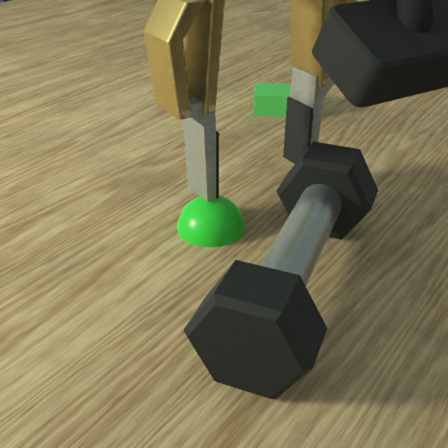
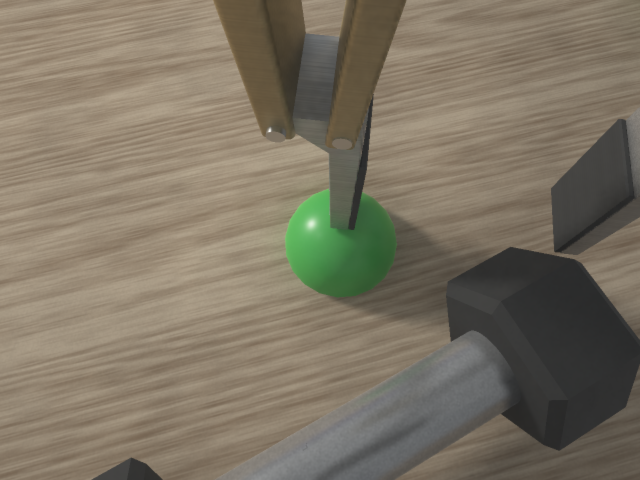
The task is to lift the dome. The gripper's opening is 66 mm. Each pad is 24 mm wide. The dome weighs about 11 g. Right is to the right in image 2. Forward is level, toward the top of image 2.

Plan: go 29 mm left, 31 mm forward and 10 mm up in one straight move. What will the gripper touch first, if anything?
Nothing
